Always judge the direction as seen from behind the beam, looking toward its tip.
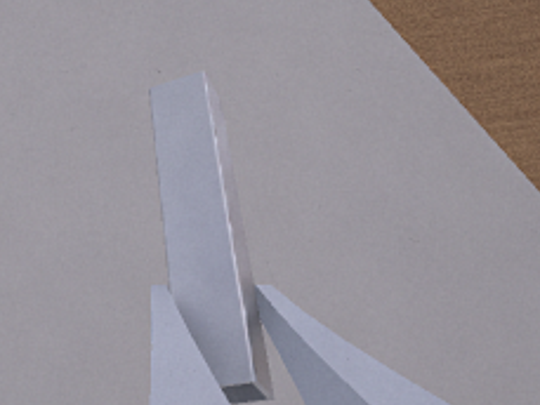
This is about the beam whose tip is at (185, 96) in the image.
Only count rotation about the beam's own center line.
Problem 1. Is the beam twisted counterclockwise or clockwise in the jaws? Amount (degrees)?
Counterclockwise, 28 deg
